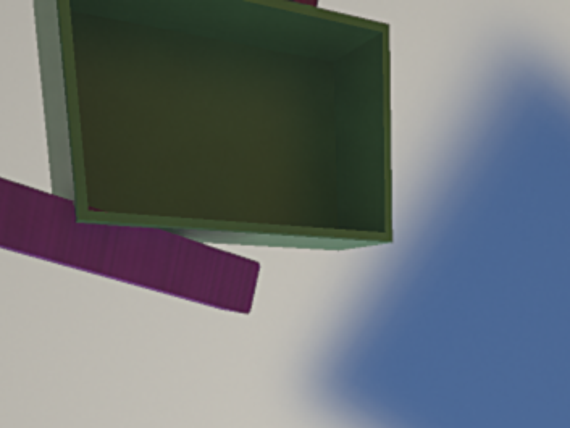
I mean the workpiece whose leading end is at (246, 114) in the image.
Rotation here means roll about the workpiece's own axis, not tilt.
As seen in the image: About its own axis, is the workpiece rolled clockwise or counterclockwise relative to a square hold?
Counterclockwise

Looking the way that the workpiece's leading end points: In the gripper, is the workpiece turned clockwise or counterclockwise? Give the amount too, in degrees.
14.7° clockwise

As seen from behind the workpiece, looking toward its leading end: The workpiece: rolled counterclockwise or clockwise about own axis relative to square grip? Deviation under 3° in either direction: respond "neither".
Clockwise

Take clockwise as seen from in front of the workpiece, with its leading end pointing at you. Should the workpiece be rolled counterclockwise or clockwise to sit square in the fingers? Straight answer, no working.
Clockwise
